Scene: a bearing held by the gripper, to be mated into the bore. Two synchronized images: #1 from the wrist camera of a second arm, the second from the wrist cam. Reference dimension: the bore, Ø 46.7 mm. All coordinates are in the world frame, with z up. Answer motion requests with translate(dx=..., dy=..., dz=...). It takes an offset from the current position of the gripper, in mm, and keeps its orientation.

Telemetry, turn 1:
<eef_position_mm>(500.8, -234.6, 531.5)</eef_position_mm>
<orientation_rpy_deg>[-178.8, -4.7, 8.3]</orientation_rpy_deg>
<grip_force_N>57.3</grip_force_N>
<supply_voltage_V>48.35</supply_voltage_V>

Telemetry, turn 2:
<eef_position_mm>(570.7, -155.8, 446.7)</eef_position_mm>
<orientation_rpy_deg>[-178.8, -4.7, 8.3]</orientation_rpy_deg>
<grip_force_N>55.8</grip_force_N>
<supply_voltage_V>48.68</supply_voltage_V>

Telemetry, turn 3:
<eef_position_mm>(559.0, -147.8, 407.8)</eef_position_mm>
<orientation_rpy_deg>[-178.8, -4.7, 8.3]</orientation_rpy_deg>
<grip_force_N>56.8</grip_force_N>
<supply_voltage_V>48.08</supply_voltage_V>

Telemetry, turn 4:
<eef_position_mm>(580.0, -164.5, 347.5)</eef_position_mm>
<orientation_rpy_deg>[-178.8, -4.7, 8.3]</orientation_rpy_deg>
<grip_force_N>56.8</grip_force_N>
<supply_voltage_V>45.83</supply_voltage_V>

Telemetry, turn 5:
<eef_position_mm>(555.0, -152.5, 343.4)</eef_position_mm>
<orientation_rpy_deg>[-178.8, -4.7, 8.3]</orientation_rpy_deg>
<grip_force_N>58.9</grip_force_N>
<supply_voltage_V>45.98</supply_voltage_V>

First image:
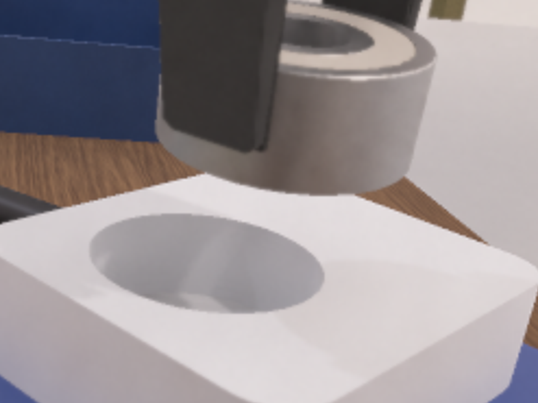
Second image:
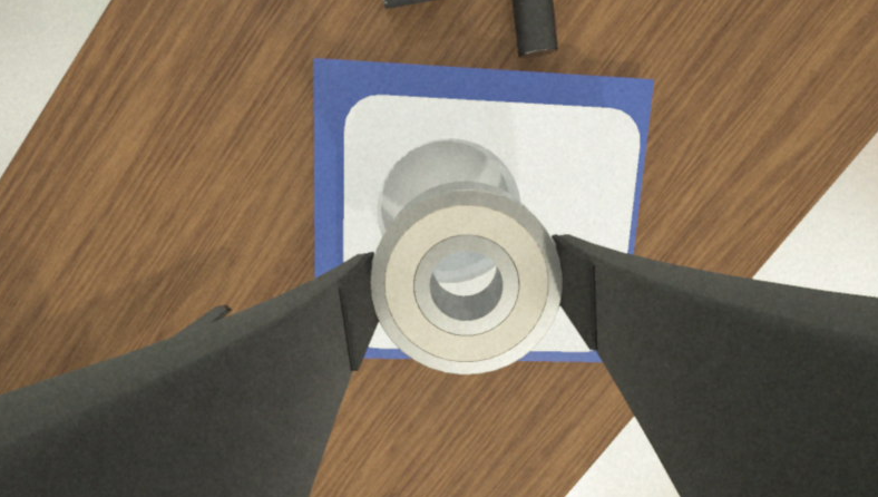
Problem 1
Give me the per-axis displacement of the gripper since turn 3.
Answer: (-4.0, -4.7, -64.4)

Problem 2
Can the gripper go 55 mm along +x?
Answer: translate(dx=55.0, dy=0.0, dz=0.0)
